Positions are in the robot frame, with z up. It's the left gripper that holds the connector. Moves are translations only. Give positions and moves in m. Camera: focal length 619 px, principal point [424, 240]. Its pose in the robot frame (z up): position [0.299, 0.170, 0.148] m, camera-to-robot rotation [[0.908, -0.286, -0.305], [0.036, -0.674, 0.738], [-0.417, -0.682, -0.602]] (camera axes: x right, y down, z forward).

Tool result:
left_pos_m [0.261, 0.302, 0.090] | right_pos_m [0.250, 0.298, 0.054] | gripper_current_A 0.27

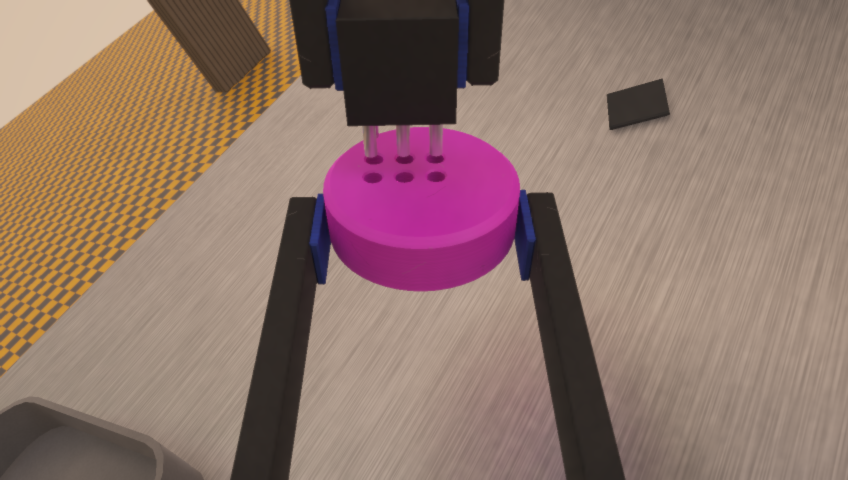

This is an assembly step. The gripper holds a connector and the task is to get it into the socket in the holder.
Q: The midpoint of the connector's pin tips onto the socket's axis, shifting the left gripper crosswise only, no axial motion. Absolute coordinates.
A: [0.261, 0.302, 0.090]

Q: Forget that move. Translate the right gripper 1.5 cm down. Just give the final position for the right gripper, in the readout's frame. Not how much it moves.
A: [0.250, 0.298, 0.039]

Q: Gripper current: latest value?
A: 0.27 A
